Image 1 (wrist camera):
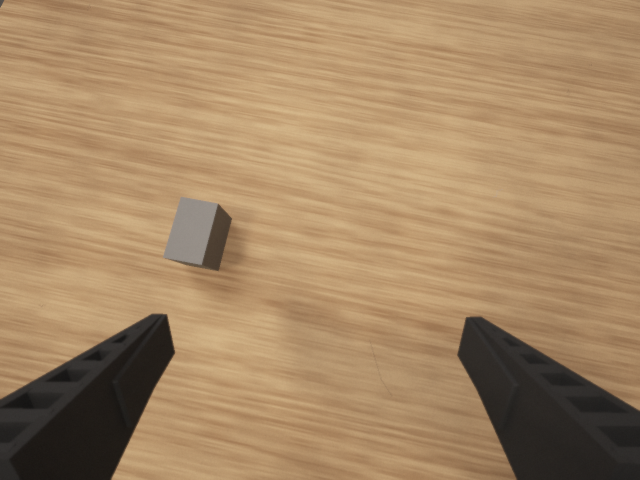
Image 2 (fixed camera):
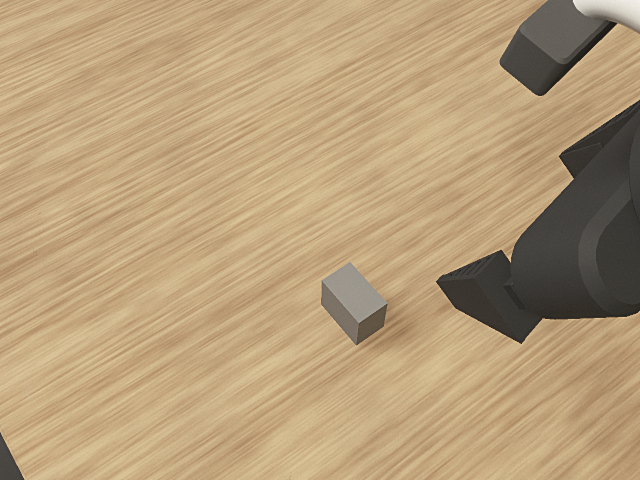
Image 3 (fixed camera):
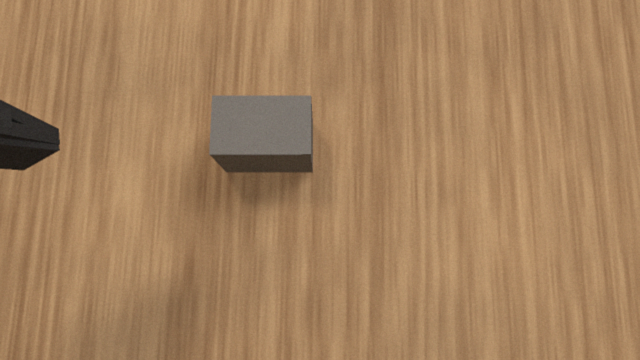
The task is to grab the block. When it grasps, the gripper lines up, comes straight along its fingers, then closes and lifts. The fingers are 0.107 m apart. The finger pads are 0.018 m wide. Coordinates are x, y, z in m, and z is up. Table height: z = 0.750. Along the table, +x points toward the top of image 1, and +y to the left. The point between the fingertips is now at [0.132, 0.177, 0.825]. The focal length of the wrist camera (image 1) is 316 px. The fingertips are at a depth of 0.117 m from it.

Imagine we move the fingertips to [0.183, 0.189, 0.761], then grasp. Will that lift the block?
No
